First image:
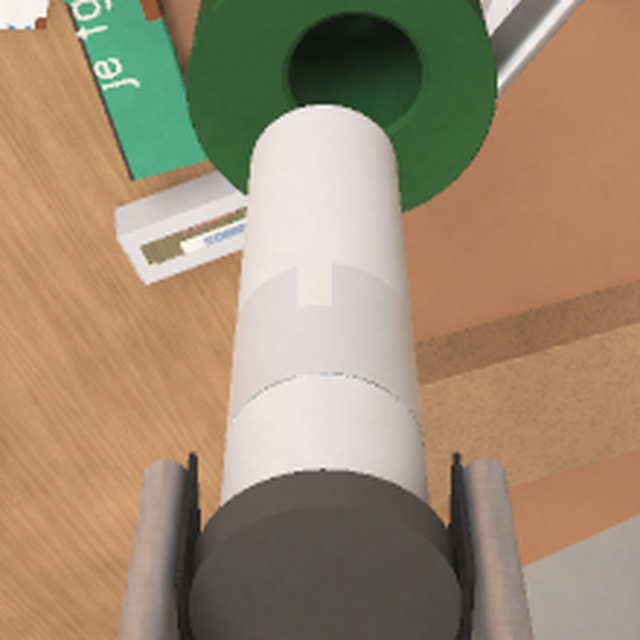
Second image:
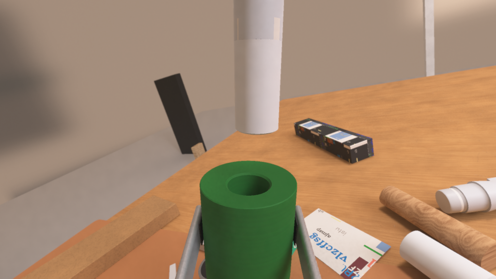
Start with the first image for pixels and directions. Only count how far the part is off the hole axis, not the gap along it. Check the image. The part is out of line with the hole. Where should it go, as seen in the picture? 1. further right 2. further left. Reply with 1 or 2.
1
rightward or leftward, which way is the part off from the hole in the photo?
leftward
